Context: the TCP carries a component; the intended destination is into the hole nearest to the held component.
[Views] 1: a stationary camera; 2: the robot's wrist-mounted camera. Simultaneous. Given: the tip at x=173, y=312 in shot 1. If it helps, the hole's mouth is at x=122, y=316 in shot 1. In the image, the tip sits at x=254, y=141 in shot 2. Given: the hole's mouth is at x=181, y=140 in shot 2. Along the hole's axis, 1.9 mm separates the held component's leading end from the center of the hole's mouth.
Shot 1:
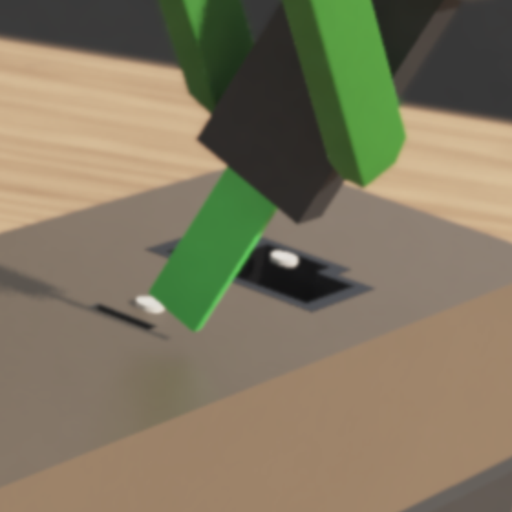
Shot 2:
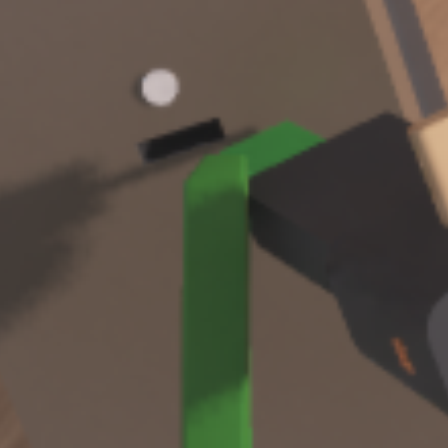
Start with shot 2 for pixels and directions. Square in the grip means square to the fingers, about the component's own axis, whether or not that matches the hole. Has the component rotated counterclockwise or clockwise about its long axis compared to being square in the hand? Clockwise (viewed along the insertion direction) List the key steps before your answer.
Across its tip, its midline runs from x=220, y=157 to x=288, y=125
Square in the fingers, that would run from x=217, y=145 to x=291, y=138
So it's rolled about 20° counterclockwise
Final answer: Counterclockwise

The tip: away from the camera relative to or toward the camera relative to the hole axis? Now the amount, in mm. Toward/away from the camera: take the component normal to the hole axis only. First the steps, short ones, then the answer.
Shot 2: tip at x=254, y=141, hole at x=181, y=140
Shot 1: tip at x=173, y=312, hole at x=122, y=316
Let g be the gap along the axis, d the offset away from shot 2's camera, and s the offset to the right in shot 2
s ≈ 4.2 mm
In shot 2 it looks -0.7 mm out along the axis: 0.32 g + 0.95 d - 0.04 s = -0.7
In shot 1 it looks 0.9 mm out along the axis: 0.95 g - 0.18 d - 0.27 s = 0.9
Solving: g = 1.9 mm, d = -1.2 mm
Final answer: 1.2 mm toward

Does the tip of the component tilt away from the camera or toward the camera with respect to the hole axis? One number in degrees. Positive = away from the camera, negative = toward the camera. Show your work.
Tip at x=254, y=141
20 mm back along its center line: x=375, y=206
If it were straight, that would be at x=245, y=270
The difference has a component of 69.9 px toward the camera
At about 18.88 px/mm, that's 69.9 / 18.88 = 3.7 mm
Its rear end leans asin(3.7 / 20) = 11° that way, so its tip points away from the camera
Final answer: 11

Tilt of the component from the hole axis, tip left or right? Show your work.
Tip at x=254, y=141
20 mm back along its center line: x=375, y=206
If it were straight, that would be at x=245, y=270
The difference has a component of 121.7 px right
At about 20.18 px/mm, that's 121.7 / 20.18 = 6.0 mm
Its rear end leans asin(6.0 / 20) = 17° that way, so its tip points left
Final answer: Left
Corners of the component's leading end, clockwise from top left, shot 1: x=147, y=293, x=152, y=291, x=198, y=331, x=193, y=333
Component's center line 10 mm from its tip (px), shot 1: x=245, y=198
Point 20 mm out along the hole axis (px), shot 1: x=176, y=41
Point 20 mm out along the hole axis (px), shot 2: x=160, y=267
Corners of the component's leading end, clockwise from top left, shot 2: x=218, y=152, x=286, y=120, x=290, y=131, x=222, y=163
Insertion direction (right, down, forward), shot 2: [-0.04, -0.39, 0.92]
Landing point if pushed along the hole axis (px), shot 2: x=255, y=131
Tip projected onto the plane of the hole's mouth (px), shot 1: x=167, y=338
